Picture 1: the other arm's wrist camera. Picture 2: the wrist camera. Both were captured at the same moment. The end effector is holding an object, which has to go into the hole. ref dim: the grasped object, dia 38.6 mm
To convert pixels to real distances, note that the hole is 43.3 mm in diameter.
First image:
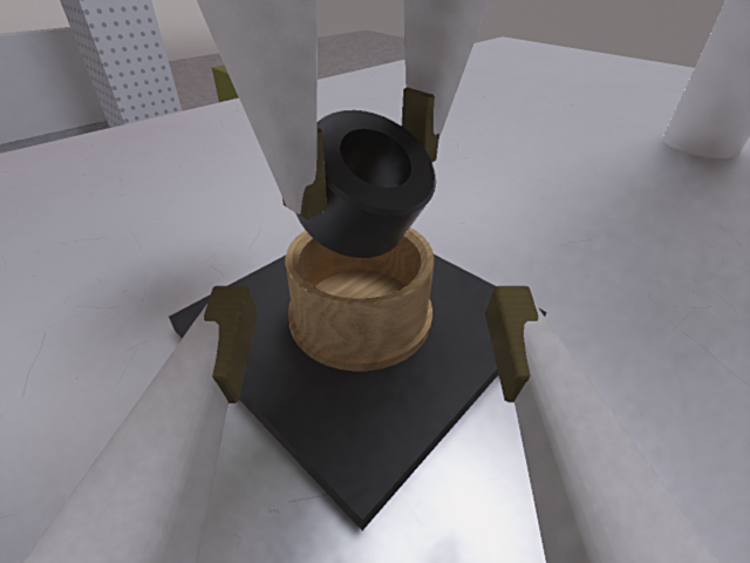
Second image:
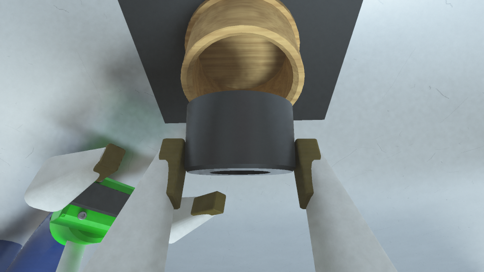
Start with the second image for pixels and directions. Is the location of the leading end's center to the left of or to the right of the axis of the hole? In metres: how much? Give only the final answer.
0.0012 m left
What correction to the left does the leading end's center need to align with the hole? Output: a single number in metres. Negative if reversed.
-0.0012
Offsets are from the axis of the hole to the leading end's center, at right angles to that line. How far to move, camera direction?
2.5 mm away from the camera.
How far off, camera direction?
2.5 mm too close to the camera.
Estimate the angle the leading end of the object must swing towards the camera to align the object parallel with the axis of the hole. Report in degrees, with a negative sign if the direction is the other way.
-28
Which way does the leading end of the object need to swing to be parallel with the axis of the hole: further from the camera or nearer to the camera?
Further
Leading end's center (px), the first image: [351, 207]
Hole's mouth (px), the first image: [360, 253]
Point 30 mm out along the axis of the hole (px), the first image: [359, 173]
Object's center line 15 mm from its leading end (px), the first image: [367, 176]
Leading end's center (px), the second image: [239, 110]
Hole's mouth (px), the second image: [242, 86]
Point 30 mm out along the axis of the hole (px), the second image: [243, 140]
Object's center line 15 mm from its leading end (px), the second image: [240, 150]
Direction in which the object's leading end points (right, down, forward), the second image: [-0.01, -0.98, 0.22]
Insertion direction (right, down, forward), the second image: [-0.01, -0.76, 0.65]
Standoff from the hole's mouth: 0.0177 m
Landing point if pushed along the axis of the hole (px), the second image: [239, 81]
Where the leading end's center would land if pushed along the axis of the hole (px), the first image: [352, 251]
